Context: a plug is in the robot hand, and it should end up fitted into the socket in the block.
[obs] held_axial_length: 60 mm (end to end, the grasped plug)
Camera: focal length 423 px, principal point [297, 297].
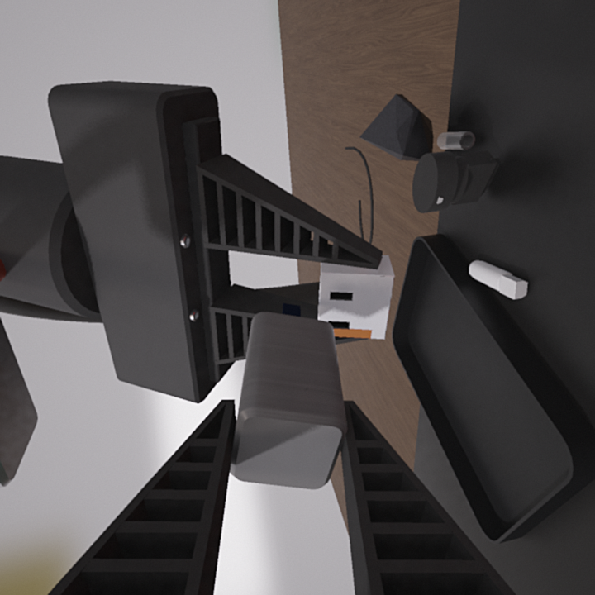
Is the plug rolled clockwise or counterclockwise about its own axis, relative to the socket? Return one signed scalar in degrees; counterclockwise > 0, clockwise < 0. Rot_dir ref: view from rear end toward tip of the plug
-9.5

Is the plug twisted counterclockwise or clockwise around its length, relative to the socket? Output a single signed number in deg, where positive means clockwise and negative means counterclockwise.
9.5

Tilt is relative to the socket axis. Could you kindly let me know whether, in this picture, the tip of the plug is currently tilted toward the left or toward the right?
The tip is tilted toward the left.

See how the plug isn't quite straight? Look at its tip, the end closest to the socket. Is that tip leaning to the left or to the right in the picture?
Left

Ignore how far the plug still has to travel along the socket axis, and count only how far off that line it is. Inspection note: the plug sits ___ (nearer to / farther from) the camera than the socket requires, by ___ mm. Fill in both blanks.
Farther from, 2.9 mm

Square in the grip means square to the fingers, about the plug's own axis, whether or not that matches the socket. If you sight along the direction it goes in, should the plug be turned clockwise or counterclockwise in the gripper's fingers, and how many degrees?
Counterclockwise, 9.5 degrees

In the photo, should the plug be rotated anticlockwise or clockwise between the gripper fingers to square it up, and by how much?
It should be rotated 9.5° anticlockwise between the fingers.

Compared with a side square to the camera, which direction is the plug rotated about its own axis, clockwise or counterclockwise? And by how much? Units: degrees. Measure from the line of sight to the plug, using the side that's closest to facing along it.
clockwise, 9.3°

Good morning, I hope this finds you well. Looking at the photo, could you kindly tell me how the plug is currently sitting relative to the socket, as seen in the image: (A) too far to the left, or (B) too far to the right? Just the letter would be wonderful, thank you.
A

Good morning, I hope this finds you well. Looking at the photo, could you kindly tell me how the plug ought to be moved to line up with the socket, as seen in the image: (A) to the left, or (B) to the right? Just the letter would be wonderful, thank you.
B

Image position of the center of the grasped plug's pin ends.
[288, 319]

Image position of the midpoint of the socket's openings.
[339, 310]

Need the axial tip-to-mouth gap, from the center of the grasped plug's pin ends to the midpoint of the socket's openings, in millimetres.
3.4 mm

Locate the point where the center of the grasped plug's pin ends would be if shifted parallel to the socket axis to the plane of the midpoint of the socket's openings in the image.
[289, 314]
